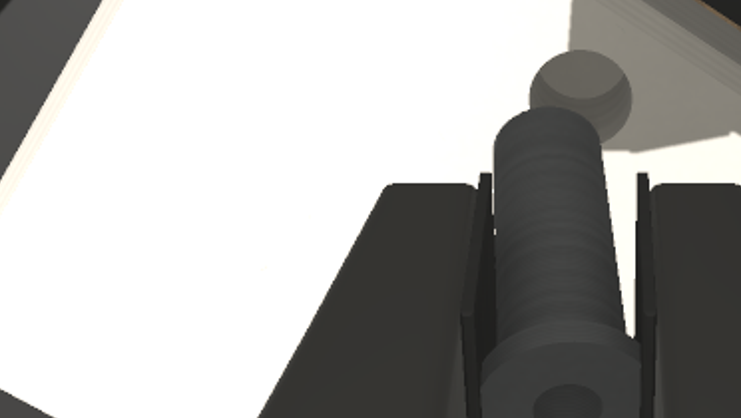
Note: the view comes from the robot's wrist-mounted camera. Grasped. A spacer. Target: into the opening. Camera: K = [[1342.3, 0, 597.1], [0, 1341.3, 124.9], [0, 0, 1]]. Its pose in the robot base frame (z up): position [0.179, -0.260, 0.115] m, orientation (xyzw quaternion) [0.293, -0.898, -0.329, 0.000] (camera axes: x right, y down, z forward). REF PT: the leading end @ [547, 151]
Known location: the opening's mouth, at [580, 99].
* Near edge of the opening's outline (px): [584, 50]
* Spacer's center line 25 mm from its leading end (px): [564, 367]
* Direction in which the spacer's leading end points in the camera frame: [-0.08, -0.57, 0.81]
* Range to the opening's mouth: 12.1 cm
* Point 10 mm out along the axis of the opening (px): [579, 138]
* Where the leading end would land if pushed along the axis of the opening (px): [551, 109]
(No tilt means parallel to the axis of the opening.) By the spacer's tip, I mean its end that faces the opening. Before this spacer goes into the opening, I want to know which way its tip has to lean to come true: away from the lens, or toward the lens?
Away from the lens
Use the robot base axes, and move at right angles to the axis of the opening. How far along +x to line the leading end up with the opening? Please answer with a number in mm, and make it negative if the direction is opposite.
-1.7
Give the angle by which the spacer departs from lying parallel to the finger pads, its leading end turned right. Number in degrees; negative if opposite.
-4
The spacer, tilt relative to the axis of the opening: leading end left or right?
Left
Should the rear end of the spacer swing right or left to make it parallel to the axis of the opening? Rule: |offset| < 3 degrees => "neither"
Left
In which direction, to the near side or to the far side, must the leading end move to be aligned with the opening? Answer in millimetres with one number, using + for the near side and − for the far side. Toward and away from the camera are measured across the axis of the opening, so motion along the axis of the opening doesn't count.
1.2
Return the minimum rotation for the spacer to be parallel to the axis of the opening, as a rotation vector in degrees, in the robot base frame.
[10, 11, 4]
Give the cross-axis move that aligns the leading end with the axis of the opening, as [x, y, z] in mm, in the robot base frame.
[-1.7, -2.2, -0.8]
